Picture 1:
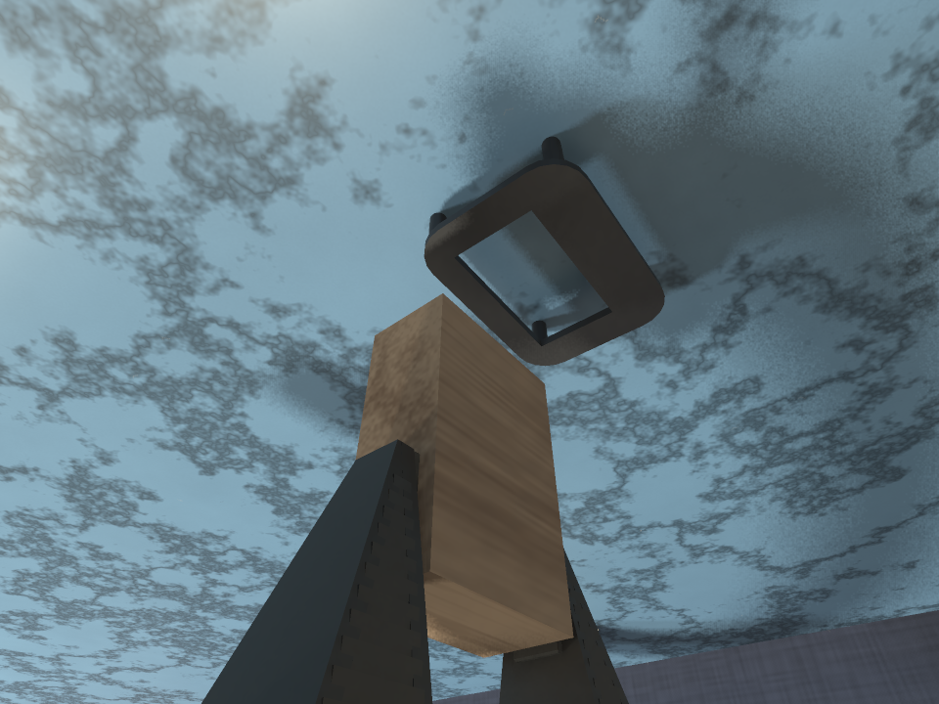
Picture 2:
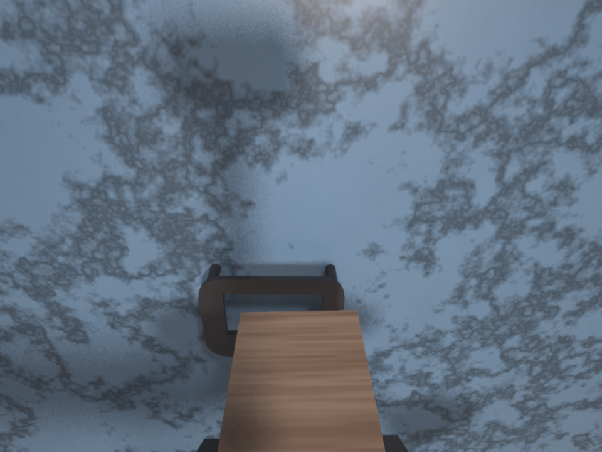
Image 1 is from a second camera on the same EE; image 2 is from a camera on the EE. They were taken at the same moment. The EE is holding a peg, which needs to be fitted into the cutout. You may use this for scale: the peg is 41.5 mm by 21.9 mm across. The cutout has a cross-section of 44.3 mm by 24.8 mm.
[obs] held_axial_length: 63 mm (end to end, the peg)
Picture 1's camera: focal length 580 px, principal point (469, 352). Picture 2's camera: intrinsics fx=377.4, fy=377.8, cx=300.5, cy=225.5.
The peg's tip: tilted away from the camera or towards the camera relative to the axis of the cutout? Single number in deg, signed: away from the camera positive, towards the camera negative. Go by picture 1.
0

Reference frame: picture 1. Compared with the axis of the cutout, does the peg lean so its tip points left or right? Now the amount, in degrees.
0 deg

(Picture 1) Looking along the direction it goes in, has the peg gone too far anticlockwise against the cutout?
Yes

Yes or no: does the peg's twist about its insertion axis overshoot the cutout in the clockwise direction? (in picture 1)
No

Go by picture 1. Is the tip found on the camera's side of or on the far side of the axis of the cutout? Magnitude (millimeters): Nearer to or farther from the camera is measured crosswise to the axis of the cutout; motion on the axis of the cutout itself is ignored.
0 mm
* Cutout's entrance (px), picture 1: (537, 286)
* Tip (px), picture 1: (463, 360)
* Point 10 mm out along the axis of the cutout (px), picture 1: (539, 310)
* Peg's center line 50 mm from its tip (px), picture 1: (462, 551)
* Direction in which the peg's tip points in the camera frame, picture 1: [0.00, -0.74, 0.67]
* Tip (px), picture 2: (299, 333)
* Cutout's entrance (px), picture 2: (273, 315)
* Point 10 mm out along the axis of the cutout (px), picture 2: (272, 332)
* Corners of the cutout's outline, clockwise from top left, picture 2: (222, 294), (323, 294), (320, 334), (226, 334)
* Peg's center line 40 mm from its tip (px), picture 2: (301, 441)
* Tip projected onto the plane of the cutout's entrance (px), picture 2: (298, 285)
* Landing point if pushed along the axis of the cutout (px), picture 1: (464, 290)

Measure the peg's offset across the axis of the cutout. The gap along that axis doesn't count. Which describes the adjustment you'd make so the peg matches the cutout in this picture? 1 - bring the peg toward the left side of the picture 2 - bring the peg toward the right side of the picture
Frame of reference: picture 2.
1

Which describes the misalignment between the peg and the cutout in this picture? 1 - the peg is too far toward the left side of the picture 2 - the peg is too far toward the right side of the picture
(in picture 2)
2
